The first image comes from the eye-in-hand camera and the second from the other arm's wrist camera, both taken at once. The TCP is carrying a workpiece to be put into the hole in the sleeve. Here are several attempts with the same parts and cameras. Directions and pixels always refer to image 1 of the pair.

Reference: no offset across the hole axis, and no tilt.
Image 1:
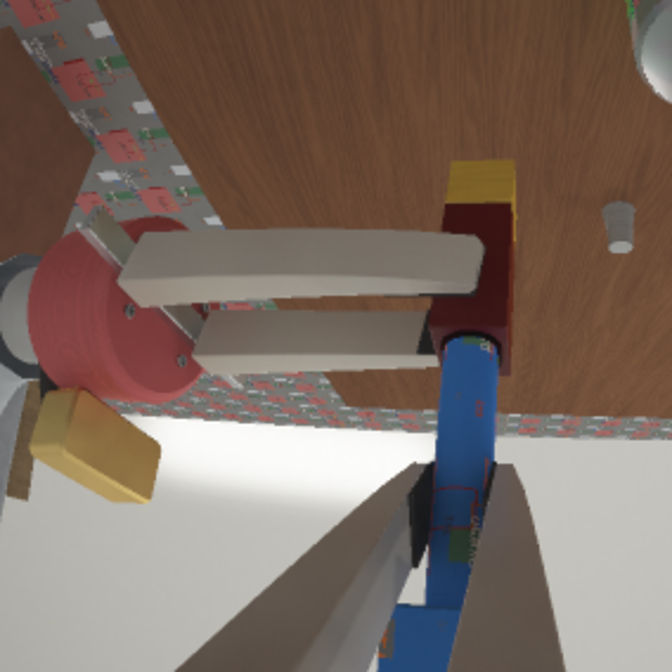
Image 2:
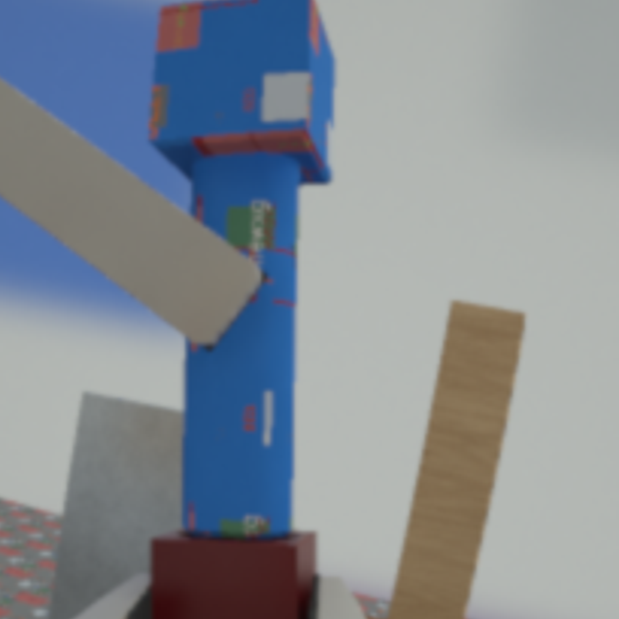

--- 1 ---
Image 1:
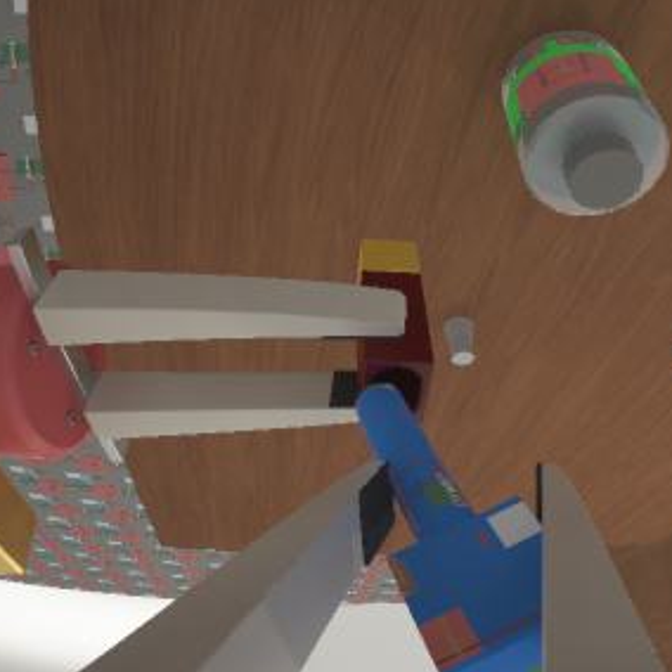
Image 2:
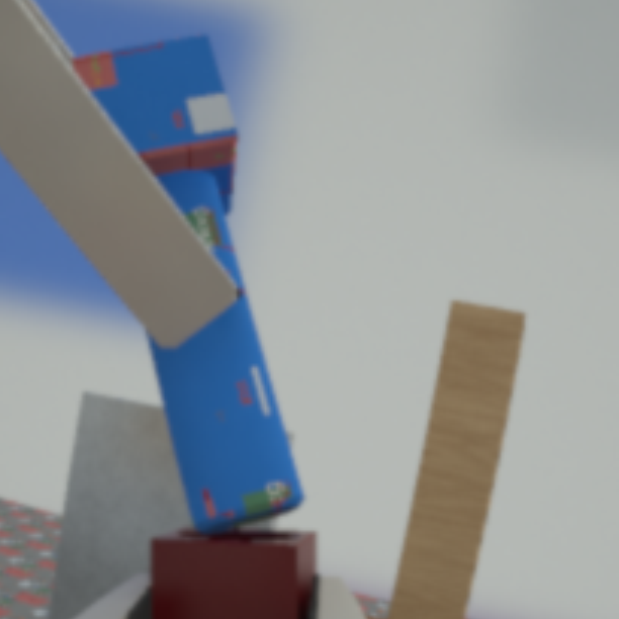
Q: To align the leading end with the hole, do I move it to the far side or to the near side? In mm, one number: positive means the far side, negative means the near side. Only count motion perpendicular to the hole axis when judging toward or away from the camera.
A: -3.1
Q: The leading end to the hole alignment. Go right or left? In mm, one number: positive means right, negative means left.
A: 4.8
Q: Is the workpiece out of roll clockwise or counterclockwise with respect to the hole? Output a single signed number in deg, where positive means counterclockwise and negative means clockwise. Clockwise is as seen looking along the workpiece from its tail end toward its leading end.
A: 20
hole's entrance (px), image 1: [395, 394]

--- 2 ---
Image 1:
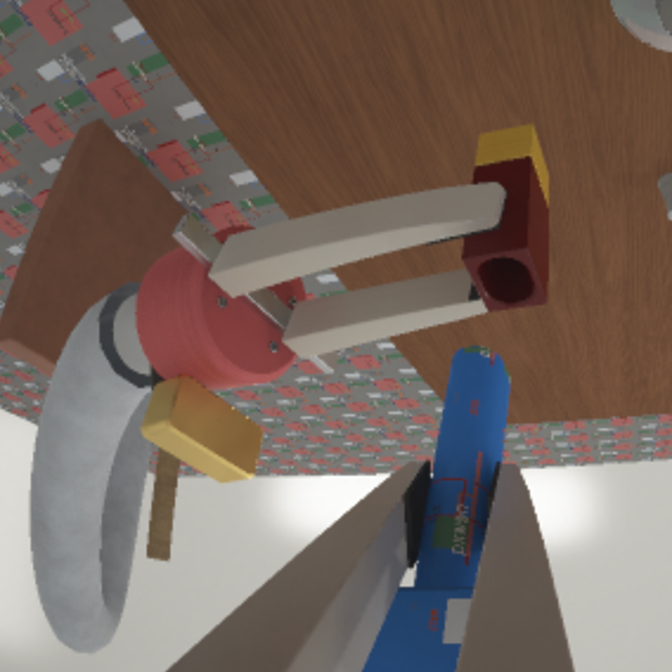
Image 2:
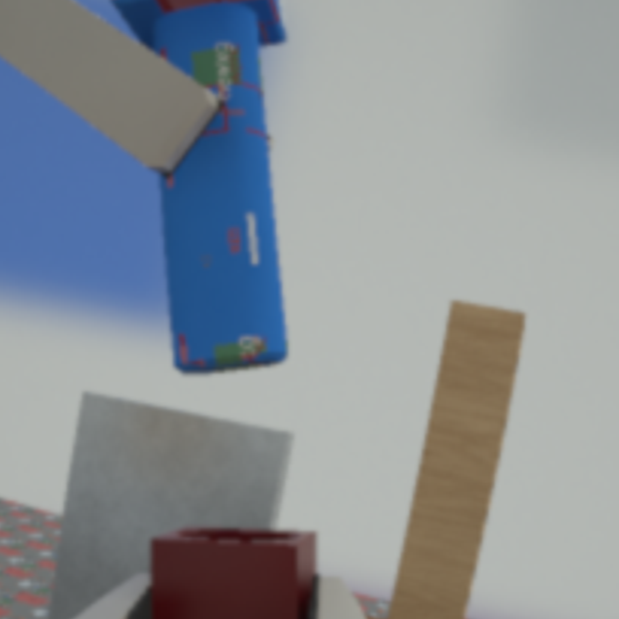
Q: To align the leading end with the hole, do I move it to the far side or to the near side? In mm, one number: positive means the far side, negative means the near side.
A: -2.1
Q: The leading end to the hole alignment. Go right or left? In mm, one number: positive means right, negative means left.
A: 5.3
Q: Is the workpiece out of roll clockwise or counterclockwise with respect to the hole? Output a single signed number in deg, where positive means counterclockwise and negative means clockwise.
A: 3
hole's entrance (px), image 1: [506, 282]

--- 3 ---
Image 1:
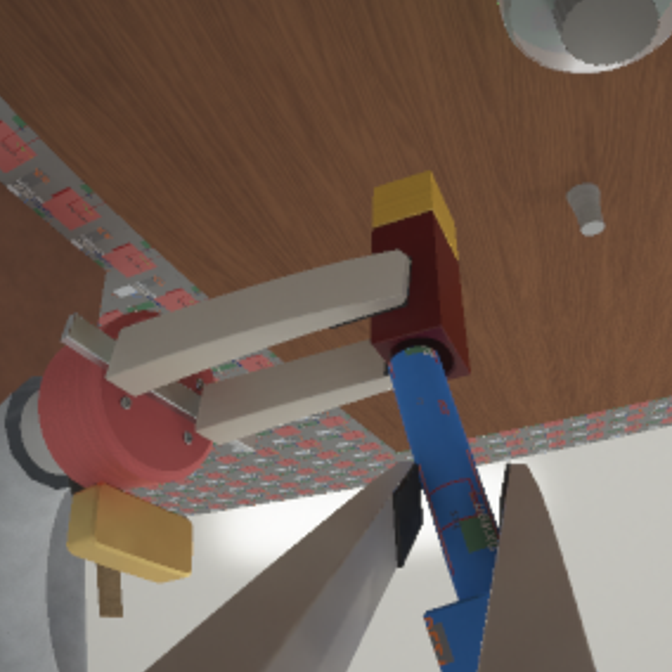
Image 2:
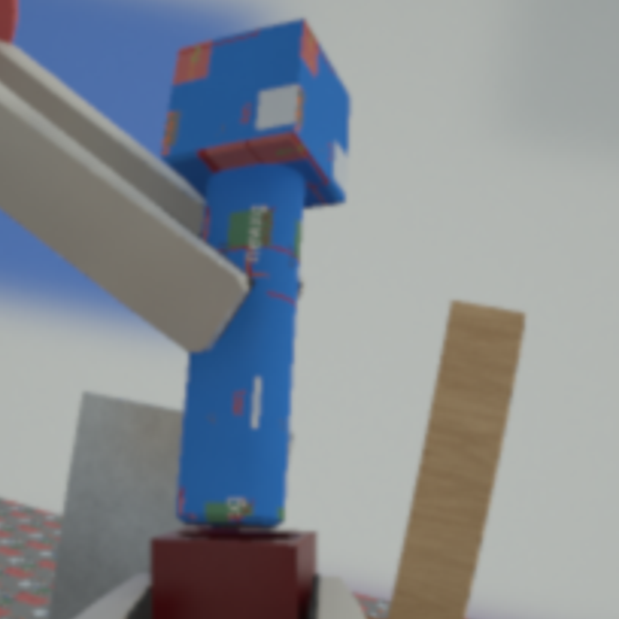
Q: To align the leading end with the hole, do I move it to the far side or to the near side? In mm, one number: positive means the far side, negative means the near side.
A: 0.1
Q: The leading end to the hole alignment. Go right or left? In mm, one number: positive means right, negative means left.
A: 2.5
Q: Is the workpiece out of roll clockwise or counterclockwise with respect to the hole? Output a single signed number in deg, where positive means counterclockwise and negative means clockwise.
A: -12
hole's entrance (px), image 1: [423, 361]
